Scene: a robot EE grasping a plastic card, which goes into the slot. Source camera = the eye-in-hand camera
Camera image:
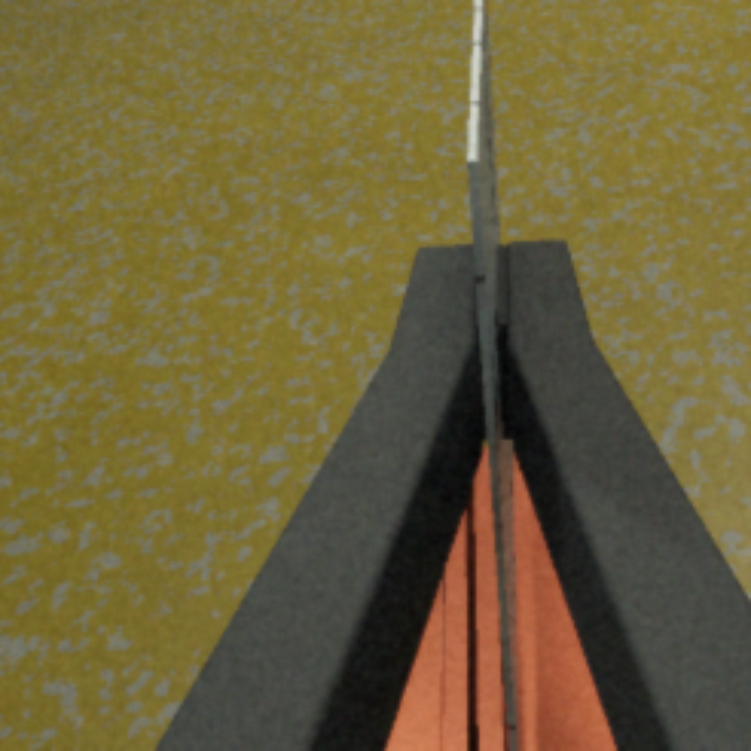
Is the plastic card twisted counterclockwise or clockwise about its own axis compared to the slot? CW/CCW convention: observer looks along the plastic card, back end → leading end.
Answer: clockwise

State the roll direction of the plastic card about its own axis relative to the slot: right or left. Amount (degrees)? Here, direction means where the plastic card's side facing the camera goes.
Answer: left, 2°

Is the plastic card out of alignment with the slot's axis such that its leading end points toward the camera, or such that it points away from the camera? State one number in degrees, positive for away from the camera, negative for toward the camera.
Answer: 4

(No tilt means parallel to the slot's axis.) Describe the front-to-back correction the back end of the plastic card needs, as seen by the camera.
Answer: Leaning away from the camera

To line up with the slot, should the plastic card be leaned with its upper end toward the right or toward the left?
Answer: Its upper end should be leaned toward the left.

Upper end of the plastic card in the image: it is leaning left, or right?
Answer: right
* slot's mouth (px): [471, 603]
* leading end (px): [512, 588]
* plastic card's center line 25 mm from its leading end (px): [503, 453]
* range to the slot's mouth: 19.0 cm
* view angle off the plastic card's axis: 41°
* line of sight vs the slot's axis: 44°
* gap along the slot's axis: 0.0010 m
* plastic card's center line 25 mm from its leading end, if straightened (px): [470, 453]
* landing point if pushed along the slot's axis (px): [514, 593]
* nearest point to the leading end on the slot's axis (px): [469, 598]
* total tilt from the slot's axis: 11°
